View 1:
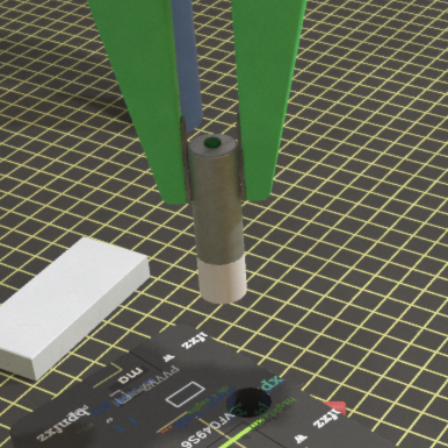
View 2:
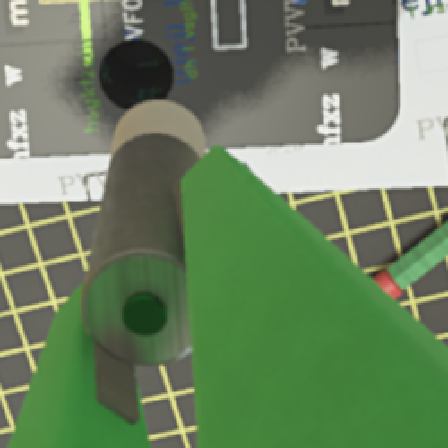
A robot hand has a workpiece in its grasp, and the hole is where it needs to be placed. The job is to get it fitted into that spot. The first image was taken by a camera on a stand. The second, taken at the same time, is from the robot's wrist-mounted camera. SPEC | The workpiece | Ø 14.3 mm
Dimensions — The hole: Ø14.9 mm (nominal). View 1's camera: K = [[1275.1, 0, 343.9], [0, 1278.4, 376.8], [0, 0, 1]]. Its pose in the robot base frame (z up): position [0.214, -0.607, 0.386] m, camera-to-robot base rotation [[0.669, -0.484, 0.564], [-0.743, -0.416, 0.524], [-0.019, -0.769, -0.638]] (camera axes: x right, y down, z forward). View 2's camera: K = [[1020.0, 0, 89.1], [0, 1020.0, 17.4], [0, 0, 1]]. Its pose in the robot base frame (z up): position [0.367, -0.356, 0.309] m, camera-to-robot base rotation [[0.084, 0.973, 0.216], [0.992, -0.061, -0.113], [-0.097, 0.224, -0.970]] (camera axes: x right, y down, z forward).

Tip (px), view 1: [223, 291]
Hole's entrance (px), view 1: [248, 402]
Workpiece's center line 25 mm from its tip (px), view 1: [218, 221]
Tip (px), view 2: [159, 142]
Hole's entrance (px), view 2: [136, 75]
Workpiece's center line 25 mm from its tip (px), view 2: [153, 211]
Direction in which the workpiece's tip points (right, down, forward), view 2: [0.10, -0.25, 0.96]
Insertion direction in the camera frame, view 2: [0.10, -0.22, 0.97]
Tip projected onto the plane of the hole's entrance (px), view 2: [166, 69]
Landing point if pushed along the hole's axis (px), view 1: [233, 396]
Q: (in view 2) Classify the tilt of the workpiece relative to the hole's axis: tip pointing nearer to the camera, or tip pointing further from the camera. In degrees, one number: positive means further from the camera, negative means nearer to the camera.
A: -1
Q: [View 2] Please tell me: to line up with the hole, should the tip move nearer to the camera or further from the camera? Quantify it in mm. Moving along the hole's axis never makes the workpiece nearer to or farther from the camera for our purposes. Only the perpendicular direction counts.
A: 2.2 mm further
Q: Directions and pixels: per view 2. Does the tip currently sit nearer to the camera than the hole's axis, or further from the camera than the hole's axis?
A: Nearer
